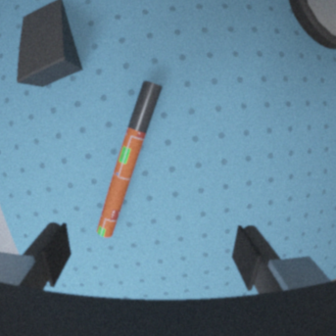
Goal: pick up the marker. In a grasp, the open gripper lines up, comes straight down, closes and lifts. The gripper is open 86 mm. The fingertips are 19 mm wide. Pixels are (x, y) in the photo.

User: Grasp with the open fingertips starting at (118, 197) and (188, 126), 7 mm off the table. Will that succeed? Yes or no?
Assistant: No
